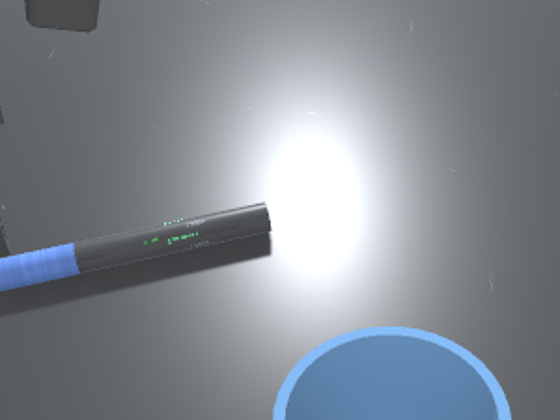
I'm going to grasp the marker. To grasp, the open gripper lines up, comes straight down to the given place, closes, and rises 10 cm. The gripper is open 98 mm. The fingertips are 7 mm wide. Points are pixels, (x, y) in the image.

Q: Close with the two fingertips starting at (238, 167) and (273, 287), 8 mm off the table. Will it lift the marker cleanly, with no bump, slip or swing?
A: Yes
